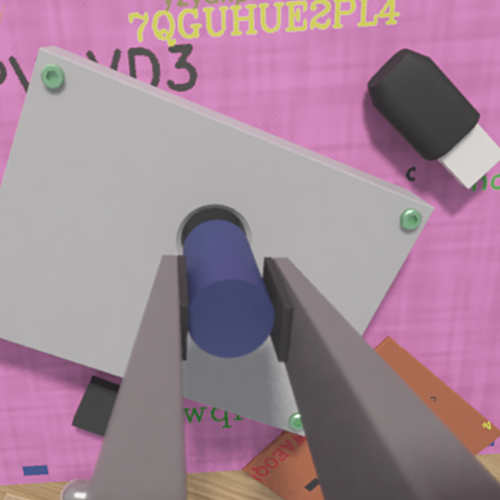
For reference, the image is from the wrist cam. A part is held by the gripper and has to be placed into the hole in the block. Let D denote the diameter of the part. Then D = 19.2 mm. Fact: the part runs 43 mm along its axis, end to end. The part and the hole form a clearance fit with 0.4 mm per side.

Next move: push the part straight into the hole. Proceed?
Yes. It's lined up and straight, so push it straight in.

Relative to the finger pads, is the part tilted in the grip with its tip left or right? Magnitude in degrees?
0°
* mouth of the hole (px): (213, 241)
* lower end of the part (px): (216, 252)
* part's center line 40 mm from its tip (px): (229, 314)
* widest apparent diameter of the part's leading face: 67 px
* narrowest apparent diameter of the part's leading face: 63 px
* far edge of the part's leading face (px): (222, 282)
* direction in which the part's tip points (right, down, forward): [-0.02, -0.39, 0.92]
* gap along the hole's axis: 10 mm
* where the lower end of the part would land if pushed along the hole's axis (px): (214, 240)
